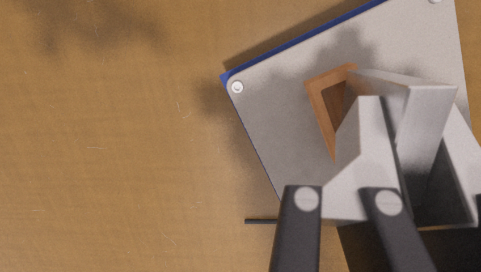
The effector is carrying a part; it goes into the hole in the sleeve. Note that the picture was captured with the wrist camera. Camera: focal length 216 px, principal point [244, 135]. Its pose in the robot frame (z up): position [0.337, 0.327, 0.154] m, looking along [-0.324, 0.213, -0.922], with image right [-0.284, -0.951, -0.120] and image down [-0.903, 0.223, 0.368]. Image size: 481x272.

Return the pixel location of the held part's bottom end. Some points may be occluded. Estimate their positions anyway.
[354, 108]

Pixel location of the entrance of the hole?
[345, 119]

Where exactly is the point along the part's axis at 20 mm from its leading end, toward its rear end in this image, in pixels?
[376, 124]

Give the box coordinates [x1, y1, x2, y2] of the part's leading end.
[338, 70, 372, 141]

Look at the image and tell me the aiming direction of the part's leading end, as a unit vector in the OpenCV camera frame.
[0.12, -0.37, 0.92]

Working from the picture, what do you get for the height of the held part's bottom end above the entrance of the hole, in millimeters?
2.5

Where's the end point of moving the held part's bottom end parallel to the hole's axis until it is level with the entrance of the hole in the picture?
[352, 106]

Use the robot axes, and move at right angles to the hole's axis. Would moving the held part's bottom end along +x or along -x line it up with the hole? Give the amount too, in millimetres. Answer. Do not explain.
4.8 mm -x

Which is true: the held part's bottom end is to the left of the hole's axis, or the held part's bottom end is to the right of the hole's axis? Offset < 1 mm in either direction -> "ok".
Right

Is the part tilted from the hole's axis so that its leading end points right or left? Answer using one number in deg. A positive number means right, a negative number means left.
0

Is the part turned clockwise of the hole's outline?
Yes.

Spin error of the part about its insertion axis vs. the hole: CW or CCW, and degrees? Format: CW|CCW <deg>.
CW 23

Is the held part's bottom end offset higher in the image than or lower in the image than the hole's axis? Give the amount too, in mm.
5.6 mm higher

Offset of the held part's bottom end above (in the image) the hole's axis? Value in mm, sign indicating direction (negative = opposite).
5.6

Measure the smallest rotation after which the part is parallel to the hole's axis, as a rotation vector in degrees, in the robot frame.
[0, 0, 0]

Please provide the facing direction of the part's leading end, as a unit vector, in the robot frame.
[0.00, 0.00, -1.00]
